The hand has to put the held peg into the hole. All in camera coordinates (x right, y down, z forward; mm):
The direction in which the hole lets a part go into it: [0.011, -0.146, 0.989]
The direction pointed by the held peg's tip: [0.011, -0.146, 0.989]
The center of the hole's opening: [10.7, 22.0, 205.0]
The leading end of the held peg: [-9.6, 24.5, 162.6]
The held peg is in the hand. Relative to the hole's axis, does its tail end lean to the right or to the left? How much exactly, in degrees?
0 degrees
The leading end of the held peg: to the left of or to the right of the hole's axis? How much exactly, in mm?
20 mm left
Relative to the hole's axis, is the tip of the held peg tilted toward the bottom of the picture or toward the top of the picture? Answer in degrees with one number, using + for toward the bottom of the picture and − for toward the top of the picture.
0
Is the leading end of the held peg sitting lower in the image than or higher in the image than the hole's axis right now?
higher
